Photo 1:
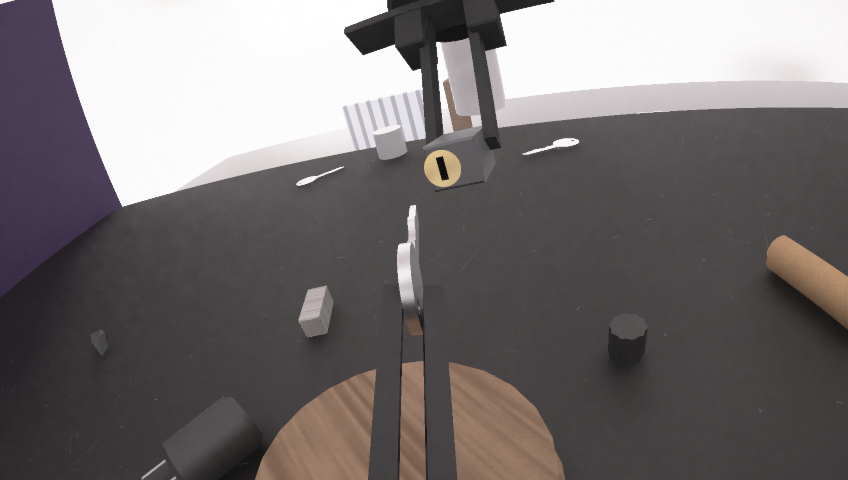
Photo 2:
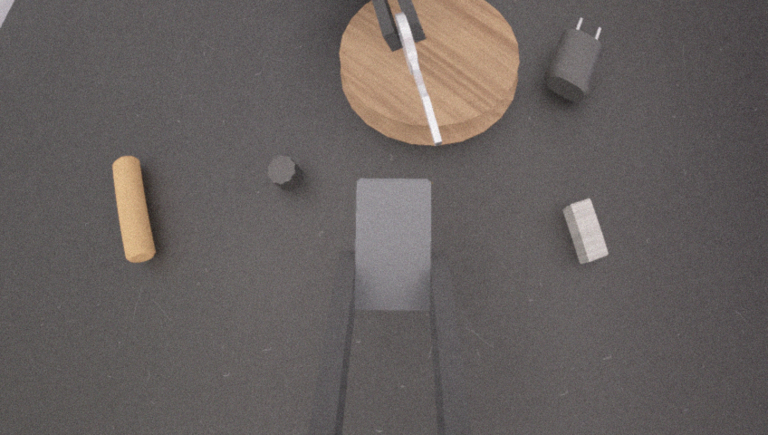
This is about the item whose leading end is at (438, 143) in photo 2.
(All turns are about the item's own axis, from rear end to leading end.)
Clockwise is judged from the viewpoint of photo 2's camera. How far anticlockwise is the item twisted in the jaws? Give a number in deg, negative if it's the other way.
-11
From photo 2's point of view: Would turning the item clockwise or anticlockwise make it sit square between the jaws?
anticlockwise
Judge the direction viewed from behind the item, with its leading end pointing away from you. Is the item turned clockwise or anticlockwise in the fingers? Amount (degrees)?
anticlockwise, 11°
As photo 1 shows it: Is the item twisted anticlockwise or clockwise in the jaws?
anticlockwise
